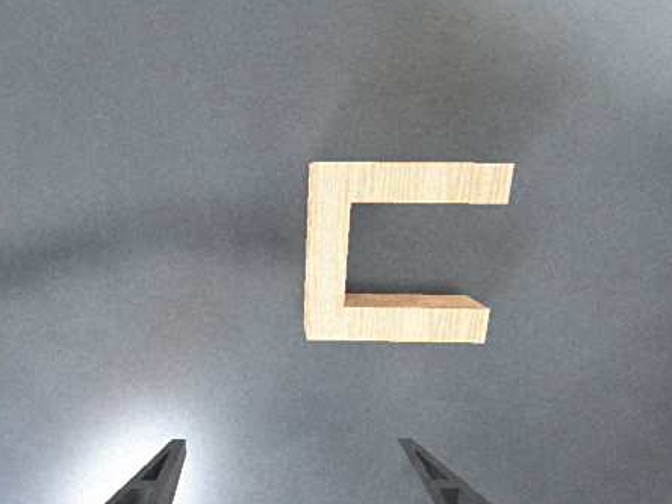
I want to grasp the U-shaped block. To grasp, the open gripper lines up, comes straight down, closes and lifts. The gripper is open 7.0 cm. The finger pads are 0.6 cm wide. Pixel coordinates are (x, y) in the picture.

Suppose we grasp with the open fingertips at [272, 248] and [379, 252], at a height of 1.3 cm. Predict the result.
It's held firmly, and lifts cleanly.
